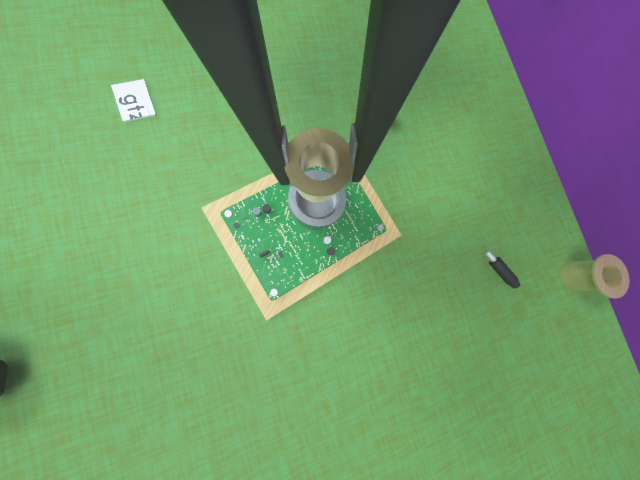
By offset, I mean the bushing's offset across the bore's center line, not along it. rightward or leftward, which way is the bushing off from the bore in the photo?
leftward

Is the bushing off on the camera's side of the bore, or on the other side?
the other side

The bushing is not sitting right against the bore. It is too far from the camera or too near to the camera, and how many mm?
Too far from the camera, by 2.2 mm.

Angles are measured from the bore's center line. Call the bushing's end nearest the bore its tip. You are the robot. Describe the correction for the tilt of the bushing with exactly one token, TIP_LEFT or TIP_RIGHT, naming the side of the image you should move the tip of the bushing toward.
TIP_LEFT
